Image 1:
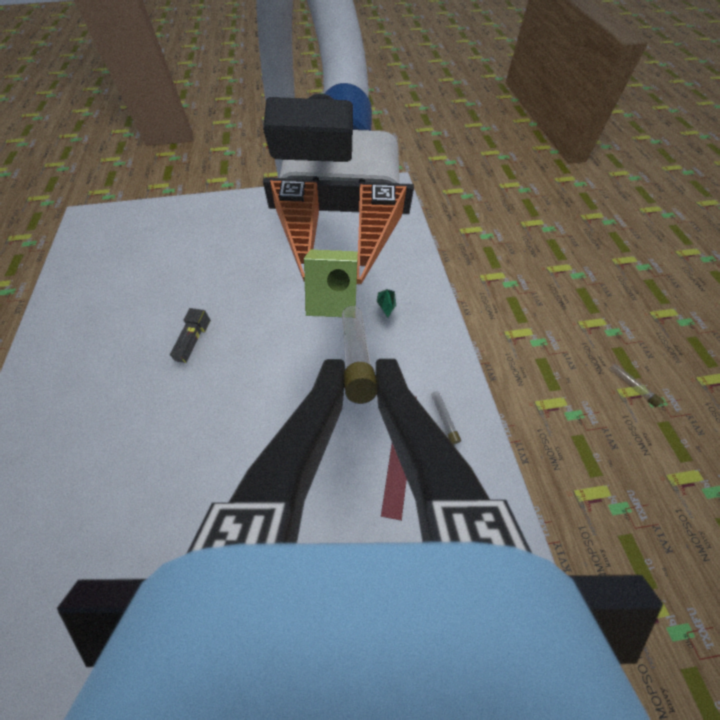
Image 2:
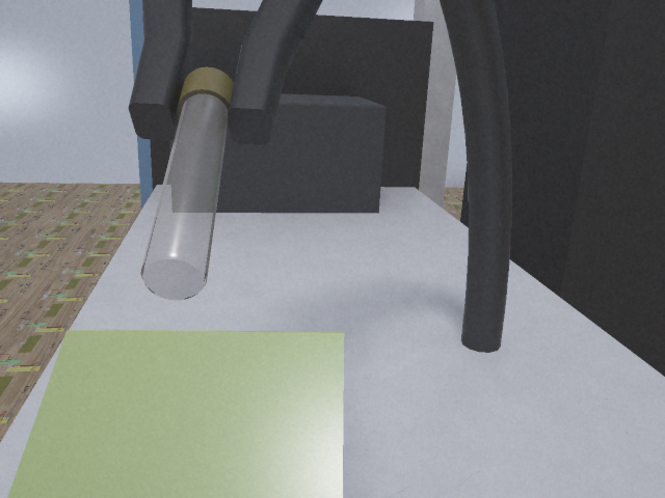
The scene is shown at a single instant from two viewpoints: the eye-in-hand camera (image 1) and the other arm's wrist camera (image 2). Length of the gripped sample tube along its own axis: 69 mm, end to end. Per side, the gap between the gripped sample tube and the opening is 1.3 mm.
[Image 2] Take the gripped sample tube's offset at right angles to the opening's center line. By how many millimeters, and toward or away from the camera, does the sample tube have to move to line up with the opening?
14.7 mm toward the camera.

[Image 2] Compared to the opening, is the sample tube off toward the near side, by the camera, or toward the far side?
Toward the far side, 14.7 mm.

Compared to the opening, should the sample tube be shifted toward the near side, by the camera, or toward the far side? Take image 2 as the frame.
Toward the near side, 14.7 mm.

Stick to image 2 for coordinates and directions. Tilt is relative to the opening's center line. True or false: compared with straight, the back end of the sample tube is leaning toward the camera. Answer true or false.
false

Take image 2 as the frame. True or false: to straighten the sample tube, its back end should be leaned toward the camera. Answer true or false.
true

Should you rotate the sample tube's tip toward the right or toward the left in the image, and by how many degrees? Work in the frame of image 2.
Toward the left, 2°

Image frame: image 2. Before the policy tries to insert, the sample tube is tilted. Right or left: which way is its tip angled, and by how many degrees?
Right, 2 degrees

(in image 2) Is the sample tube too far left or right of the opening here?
left

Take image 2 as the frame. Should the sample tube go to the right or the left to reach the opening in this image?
The right

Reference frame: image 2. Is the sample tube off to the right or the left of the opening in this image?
The left
